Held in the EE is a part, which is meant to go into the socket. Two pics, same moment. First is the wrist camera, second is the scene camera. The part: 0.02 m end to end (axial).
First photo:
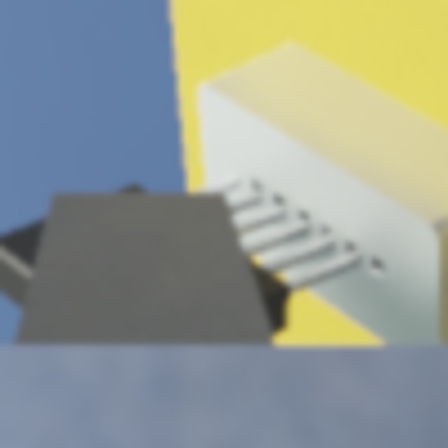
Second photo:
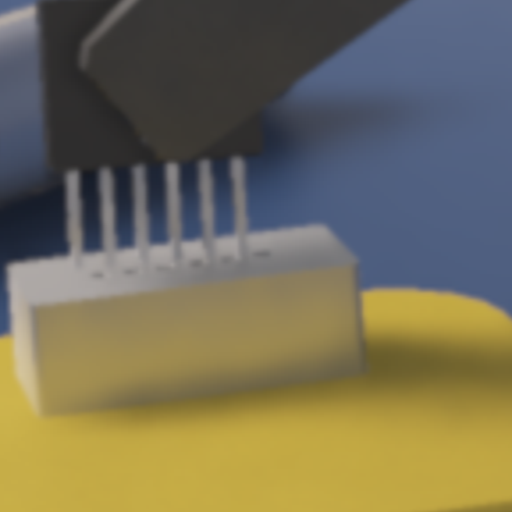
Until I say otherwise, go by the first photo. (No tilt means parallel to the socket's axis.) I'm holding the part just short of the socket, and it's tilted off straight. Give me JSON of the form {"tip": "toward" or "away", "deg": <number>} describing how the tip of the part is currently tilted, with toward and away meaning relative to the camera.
{"tip": "away", "deg": 6.1}

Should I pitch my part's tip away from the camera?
No.

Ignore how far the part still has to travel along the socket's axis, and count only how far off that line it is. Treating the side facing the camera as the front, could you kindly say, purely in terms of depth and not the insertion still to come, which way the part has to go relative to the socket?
Toward the front

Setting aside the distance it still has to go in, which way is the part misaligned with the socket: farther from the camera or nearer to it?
Farther

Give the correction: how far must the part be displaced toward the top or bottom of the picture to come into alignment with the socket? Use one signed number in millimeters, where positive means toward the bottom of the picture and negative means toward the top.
+1.0 mm

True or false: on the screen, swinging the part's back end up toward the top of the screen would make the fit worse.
True

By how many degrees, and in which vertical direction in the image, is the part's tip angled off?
3.6° down
